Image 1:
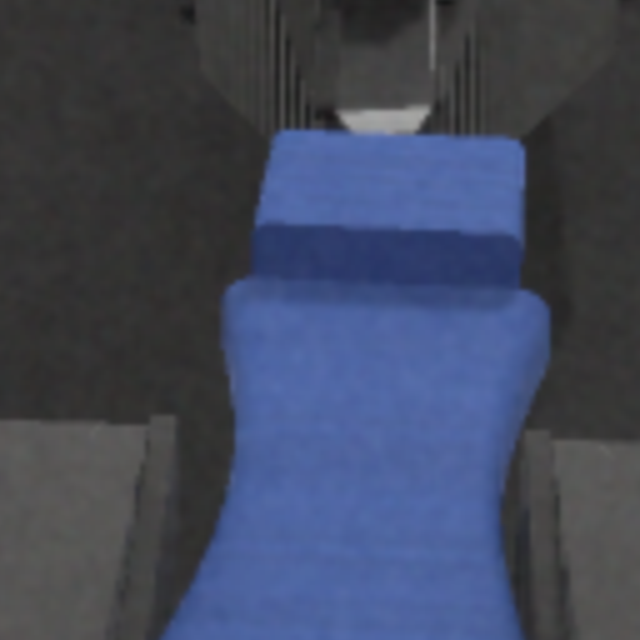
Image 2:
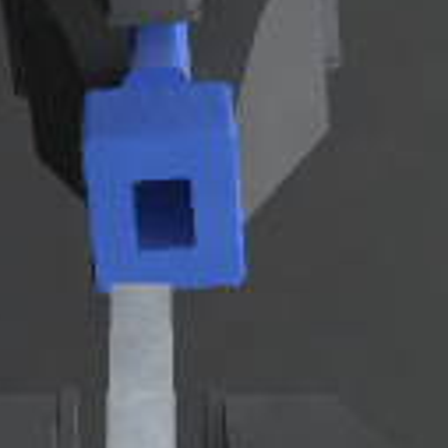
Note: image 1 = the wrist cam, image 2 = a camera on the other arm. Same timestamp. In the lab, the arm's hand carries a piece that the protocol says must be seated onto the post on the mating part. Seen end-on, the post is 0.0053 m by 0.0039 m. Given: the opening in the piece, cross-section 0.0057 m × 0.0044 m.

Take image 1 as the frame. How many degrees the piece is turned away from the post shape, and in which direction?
4° clockwise

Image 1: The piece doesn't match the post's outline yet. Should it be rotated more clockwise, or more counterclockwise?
It should be rotated more counterclockwise.

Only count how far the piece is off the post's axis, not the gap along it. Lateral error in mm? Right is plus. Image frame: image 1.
1 mm

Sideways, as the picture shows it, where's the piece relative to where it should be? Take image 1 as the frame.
Too far right

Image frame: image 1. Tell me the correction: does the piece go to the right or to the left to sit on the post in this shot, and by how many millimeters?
To the left, 1 millimeter

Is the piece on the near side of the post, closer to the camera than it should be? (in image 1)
Yes

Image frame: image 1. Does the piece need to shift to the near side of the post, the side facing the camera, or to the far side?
far

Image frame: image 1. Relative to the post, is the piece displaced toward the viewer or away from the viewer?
Toward the viewer

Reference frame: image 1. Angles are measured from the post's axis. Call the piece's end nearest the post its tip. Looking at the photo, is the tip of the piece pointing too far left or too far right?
It's pointing too far right.

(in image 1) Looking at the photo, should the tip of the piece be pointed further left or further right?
It should be pointed further left.
